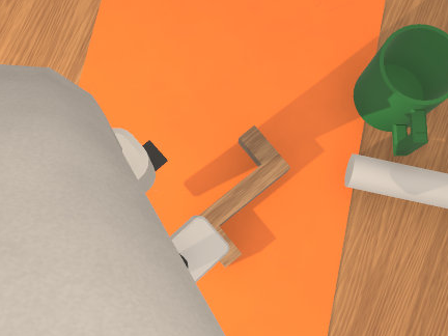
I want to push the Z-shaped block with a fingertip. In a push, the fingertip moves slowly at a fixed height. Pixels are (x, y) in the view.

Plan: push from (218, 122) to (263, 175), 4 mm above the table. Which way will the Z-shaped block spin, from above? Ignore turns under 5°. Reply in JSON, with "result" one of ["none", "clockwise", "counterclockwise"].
{"result": "clockwise"}
